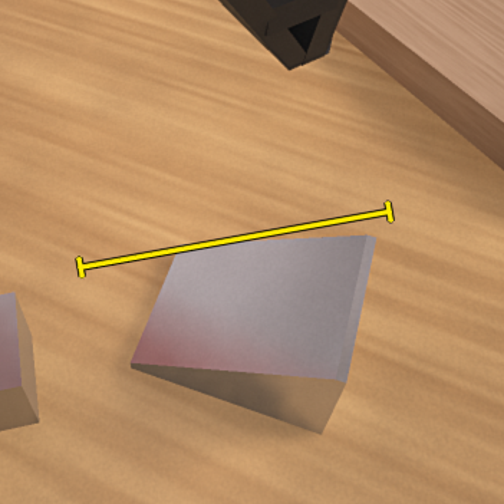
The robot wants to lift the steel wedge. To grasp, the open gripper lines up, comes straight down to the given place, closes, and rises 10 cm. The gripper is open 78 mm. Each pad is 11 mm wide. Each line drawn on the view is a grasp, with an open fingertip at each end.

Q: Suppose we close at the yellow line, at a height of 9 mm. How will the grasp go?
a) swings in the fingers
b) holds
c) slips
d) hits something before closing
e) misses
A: c
